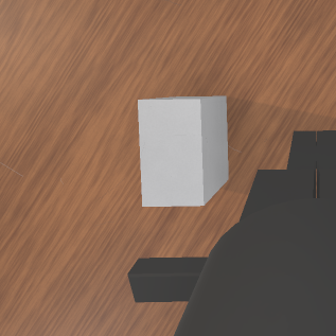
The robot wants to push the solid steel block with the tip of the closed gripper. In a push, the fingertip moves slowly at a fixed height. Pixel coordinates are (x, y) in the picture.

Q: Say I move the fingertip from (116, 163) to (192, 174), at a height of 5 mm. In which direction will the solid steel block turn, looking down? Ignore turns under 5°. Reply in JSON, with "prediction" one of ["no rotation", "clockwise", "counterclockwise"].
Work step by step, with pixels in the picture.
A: In the picture, it goes mostly right.
The center of mass is at (189, 144). Projected to the push's height, it's at (200, 139).
The push's line passes below the center of mass.
Pushing right, below the center of mass, turns it counterclockwise.
Answer: {"prediction": "counterclockwise"}
